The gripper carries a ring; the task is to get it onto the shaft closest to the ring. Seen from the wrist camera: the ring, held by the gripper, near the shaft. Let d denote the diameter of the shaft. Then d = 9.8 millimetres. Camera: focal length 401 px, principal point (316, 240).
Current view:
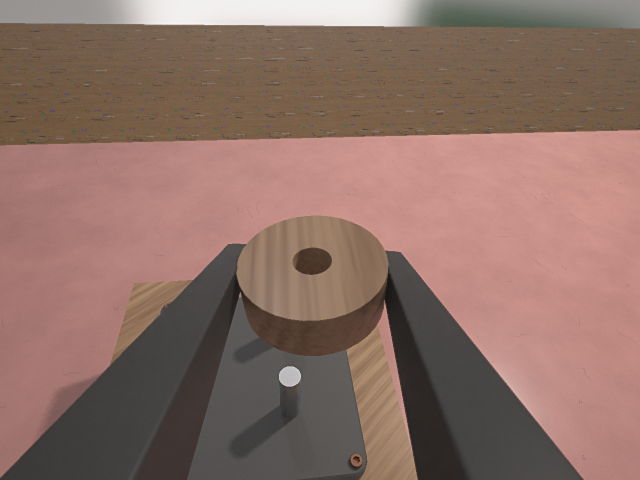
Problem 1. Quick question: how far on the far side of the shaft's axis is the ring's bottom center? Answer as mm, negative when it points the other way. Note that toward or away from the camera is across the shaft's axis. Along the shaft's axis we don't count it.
-12.7
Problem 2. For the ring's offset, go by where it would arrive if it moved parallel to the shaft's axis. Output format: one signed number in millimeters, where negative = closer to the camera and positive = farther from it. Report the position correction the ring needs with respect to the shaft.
12.7
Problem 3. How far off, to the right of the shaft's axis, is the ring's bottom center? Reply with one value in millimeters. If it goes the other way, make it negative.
8.3
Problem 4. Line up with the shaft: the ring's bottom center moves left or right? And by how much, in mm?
8.3 mm left
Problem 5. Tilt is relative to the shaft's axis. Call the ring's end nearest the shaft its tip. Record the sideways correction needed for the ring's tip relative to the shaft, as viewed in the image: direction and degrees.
Left, 4°
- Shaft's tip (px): (289, 376)
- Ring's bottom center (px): (314, 296)
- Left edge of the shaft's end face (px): (278, 376)
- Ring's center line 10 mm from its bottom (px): (312, 273)
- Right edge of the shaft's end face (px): (300, 376)
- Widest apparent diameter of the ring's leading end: 140 px
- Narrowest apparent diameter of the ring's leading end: 105 px
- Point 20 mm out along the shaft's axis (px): (289, 351)
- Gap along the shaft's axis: 69.8 mm
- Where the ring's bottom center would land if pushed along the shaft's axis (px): (308, 404)
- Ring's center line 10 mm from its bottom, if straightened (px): (315, 274)
